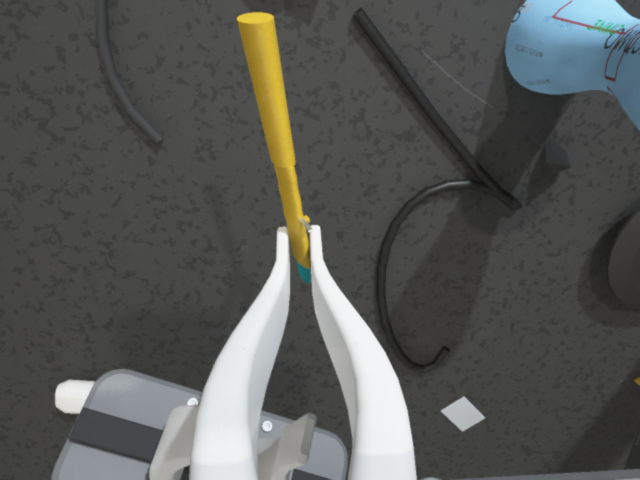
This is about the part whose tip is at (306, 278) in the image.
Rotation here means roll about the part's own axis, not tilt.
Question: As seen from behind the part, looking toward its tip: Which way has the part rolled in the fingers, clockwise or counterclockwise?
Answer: Counterclockwise
